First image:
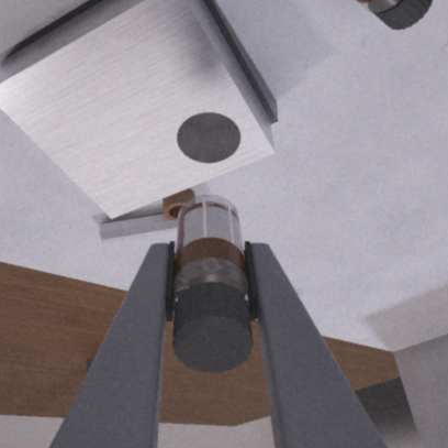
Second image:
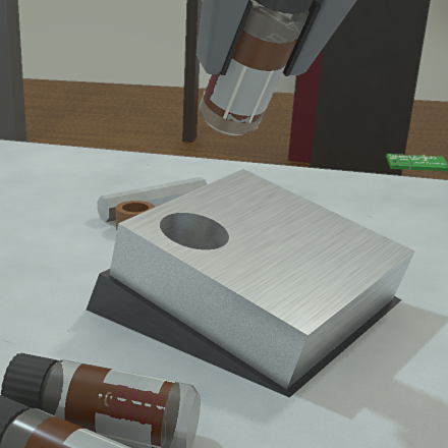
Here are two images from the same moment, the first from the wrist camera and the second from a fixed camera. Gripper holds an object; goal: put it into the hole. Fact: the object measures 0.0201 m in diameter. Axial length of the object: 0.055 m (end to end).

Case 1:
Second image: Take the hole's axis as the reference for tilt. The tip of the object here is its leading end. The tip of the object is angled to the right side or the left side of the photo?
It is angled to the left side.

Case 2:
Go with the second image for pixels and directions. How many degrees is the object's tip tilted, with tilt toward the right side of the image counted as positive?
-7°

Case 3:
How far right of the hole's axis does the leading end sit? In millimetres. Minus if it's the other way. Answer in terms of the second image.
1.3

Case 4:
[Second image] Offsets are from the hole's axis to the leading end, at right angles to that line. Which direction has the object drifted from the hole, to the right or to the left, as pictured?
It has drifted to the right.

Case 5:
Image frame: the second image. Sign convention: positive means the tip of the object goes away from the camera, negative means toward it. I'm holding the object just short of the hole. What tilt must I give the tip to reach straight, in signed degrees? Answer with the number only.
-13

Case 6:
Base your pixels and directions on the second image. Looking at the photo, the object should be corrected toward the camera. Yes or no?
No

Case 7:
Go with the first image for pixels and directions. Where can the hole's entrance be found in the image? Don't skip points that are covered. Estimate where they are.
(208, 138)

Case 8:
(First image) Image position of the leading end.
(208, 217)

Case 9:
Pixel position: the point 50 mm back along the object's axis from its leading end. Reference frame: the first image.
(212, 328)

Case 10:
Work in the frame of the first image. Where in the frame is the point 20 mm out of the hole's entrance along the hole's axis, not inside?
(209, 173)

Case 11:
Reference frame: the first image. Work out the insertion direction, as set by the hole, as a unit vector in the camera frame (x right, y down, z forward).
[0.01, -0.72, 0.70]

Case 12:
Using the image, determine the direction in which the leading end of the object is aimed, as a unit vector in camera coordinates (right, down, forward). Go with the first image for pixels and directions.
[0.00, -0.52, 0.85]

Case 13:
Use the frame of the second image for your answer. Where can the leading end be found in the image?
(226, 119)

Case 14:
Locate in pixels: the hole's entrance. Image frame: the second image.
(194, 230)

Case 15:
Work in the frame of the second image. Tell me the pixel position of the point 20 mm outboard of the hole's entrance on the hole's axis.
(206, 181)

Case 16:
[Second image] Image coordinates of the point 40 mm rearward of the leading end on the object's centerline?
(272, 7)

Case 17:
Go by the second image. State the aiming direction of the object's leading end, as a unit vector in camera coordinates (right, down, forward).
[-0.18, 0.66, 0.73]

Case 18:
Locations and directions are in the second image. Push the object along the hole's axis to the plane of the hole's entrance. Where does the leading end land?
(197, 233)

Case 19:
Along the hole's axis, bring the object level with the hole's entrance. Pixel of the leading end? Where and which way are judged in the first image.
(207, 135)
